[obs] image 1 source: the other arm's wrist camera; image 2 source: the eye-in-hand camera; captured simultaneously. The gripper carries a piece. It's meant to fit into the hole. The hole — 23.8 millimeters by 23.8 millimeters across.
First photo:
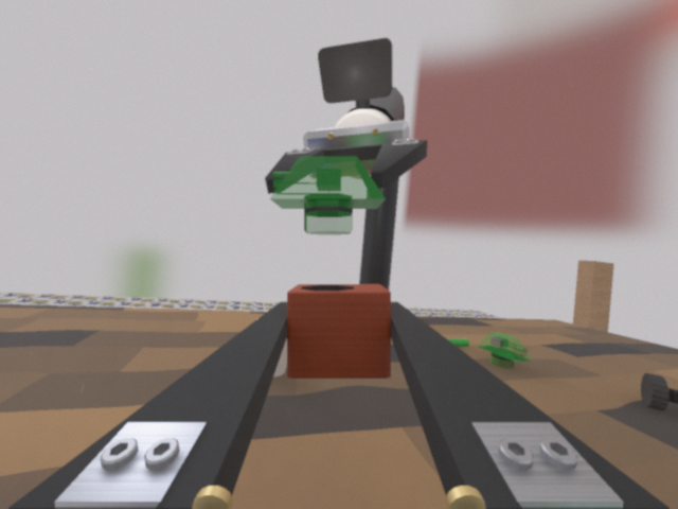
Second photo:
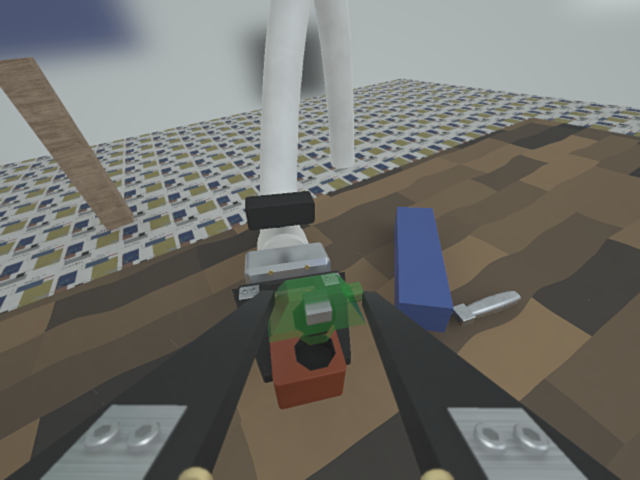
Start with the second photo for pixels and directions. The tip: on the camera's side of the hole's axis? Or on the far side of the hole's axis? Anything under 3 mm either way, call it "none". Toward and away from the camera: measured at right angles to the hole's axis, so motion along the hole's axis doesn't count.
none
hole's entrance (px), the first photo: [327, 287]
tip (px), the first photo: [328, 233]
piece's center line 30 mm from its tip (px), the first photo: [328, 169]
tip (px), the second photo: [314, 326]
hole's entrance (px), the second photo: [314, 349]
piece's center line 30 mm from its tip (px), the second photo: [313, 291]
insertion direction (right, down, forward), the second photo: [-0.01, 0.79, 0.62]
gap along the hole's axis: 25 mm
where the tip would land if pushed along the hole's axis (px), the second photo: [314, 350]
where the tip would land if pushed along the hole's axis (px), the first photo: [328, 287]
